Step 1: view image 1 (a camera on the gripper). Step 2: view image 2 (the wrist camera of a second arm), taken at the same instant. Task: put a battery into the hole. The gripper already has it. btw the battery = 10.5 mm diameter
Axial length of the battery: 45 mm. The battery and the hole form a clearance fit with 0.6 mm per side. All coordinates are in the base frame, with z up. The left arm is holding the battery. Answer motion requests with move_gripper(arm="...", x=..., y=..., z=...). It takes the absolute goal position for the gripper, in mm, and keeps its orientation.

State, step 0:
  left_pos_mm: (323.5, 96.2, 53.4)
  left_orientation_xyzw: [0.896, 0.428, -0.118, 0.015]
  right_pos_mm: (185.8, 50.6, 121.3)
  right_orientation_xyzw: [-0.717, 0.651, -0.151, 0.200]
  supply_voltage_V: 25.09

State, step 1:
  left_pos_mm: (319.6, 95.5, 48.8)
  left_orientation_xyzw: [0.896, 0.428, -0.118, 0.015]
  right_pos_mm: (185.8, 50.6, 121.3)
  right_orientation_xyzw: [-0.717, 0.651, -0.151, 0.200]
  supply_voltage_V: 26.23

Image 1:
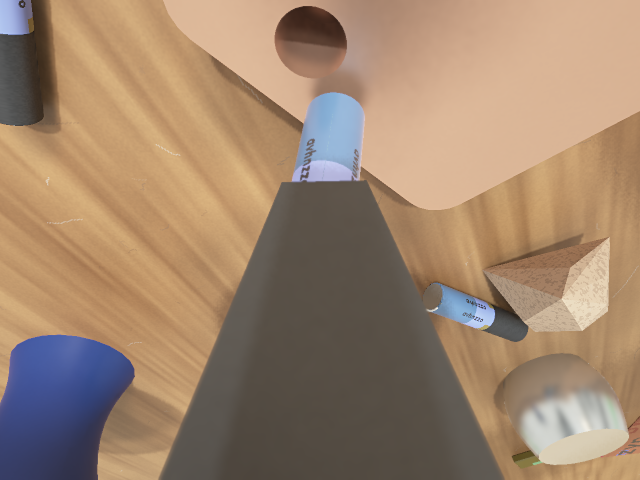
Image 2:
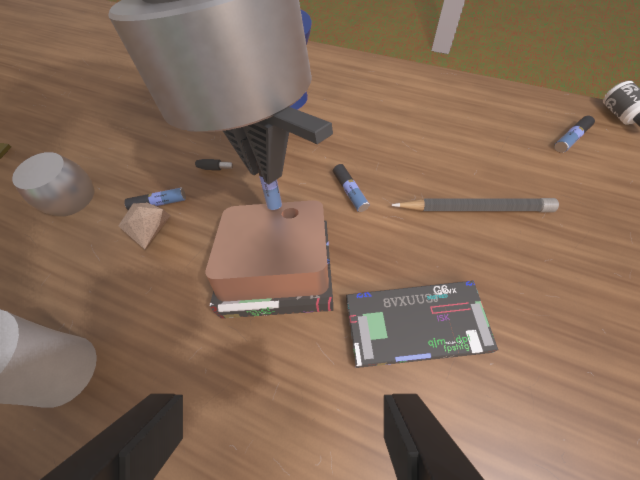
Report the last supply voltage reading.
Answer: 26.23 V
